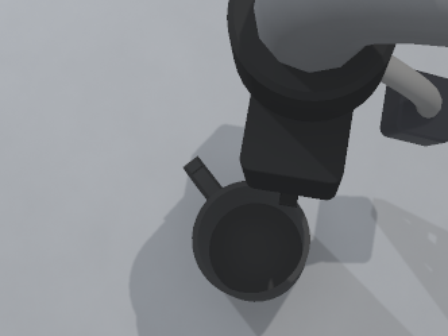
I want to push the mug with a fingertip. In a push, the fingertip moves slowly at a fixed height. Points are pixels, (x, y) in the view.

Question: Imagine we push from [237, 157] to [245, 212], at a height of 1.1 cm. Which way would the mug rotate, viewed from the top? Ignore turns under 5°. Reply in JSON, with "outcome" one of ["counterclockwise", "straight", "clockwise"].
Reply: {"outcome": "straight"}
